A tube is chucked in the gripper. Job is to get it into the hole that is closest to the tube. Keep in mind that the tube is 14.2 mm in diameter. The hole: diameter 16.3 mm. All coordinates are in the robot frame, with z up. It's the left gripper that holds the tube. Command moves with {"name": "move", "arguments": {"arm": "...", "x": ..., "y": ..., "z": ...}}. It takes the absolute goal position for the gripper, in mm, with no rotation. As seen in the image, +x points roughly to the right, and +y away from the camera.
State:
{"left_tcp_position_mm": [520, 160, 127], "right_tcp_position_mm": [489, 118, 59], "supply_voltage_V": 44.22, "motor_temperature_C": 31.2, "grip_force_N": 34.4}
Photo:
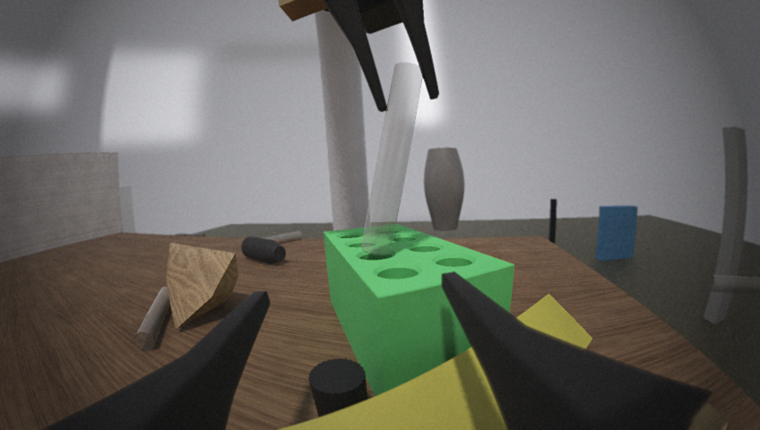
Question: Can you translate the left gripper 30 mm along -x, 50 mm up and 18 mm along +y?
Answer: {"name": "move", "arguments": {"arm": "left", "x": 490, "y": 178, "z": 177}}
